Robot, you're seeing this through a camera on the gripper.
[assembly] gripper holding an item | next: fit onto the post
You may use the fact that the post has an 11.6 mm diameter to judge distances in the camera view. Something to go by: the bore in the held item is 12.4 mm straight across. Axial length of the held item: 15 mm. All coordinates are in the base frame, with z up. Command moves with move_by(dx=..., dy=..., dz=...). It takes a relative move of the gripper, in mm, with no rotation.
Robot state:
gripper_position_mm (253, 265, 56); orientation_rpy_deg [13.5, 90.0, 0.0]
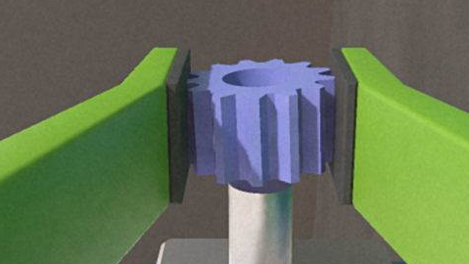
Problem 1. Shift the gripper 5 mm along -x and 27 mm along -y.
move_by(dx=-5, dy=-27, dz=0)
